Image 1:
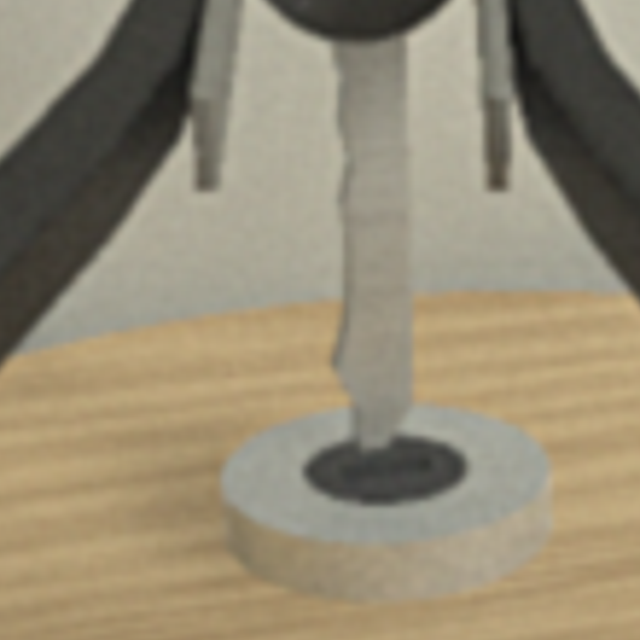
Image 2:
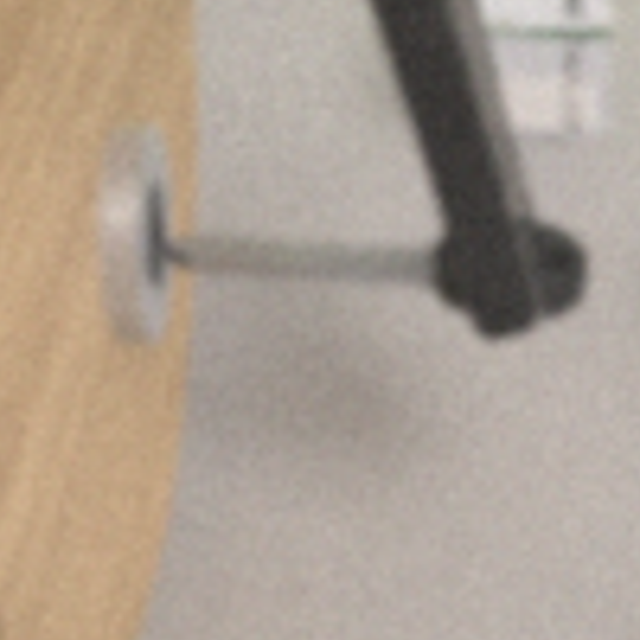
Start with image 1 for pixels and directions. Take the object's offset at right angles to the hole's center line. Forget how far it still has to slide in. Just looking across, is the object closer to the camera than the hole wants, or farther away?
farther away
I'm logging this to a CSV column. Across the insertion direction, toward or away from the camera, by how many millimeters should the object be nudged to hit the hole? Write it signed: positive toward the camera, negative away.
2.0
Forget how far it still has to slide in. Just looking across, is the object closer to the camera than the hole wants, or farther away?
farther away
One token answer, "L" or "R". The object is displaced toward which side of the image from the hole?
L
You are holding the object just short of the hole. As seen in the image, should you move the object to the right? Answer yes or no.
Yes
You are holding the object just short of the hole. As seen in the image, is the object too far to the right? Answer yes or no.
No
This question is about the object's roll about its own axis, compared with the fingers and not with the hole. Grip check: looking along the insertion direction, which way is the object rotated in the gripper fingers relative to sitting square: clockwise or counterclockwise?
Counterclockwise
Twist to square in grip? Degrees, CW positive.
+17°
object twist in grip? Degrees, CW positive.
-17°
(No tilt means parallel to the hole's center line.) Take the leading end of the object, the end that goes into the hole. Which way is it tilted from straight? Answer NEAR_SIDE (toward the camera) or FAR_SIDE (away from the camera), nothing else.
NEAR_SIDE
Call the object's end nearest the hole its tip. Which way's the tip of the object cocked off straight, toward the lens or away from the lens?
Toward
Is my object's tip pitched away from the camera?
No.
